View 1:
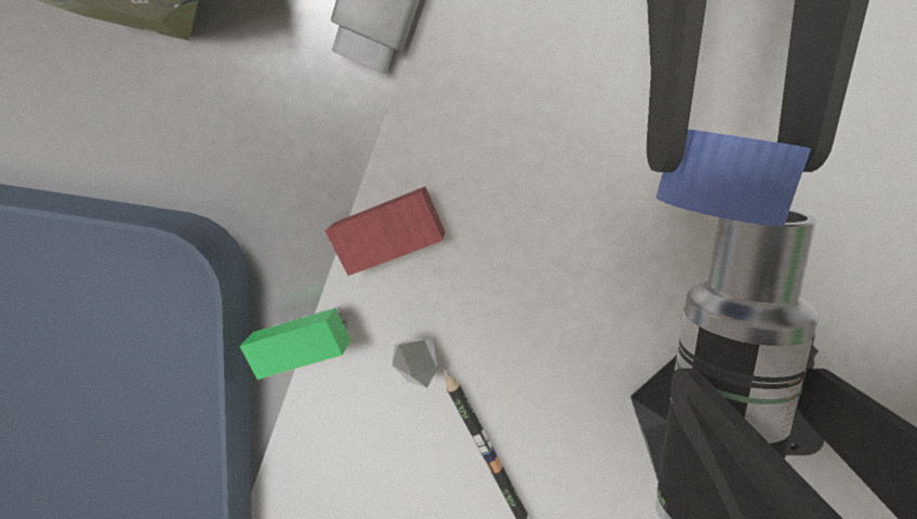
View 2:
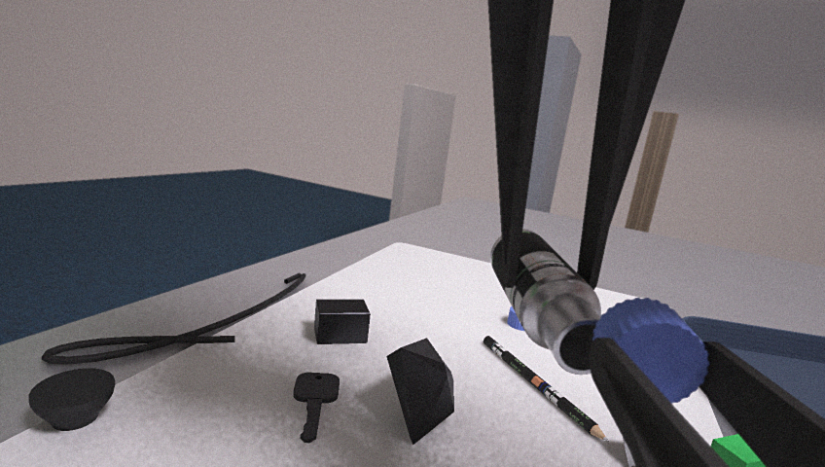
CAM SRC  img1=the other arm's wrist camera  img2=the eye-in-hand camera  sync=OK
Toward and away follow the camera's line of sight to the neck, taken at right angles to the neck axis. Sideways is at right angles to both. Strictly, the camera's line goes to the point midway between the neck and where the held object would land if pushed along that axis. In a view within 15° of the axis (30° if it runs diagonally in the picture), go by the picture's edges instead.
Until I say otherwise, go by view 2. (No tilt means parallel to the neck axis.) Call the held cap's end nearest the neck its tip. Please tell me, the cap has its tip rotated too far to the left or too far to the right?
Too far to the right.
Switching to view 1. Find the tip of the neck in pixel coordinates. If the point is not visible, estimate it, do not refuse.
(766, 214)
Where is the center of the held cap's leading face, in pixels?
(717, 210)
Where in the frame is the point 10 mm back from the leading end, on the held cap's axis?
(733, 156)
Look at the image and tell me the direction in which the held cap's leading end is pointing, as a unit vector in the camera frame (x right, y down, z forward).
[-0.15, 0.95, 0.29]
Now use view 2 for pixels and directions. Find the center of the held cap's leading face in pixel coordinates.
(637, 336)
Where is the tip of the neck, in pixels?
(585, 347)
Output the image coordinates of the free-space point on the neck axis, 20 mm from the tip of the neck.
(618, 394)
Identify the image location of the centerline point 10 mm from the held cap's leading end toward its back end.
(651, 358)
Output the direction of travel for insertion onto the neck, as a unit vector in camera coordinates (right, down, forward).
[-0.01, -0.27, 0.96]
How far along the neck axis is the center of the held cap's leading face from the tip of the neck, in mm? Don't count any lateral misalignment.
2 mm
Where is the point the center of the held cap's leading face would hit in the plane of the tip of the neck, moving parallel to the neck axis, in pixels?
(634, 333)
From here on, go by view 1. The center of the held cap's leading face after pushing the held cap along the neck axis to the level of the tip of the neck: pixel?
(715, 219)
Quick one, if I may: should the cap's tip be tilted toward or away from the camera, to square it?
Away
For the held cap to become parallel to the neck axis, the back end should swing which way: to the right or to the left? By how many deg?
6.9 degrees left
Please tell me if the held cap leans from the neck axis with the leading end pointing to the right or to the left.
left
